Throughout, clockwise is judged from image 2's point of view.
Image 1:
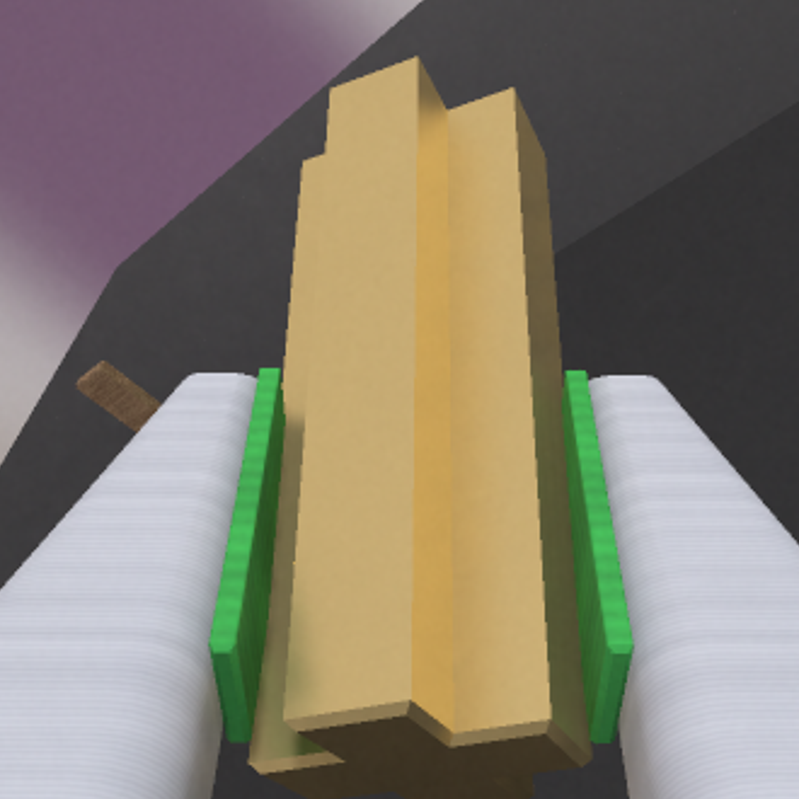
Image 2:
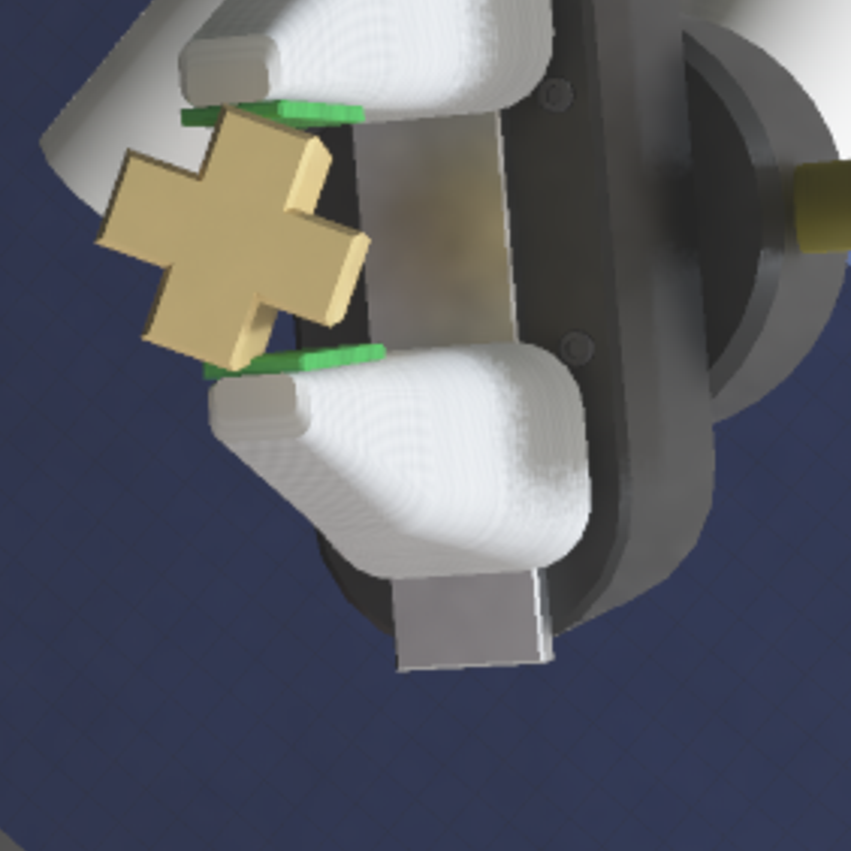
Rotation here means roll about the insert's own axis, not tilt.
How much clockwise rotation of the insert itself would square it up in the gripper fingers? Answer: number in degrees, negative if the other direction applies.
-24.4
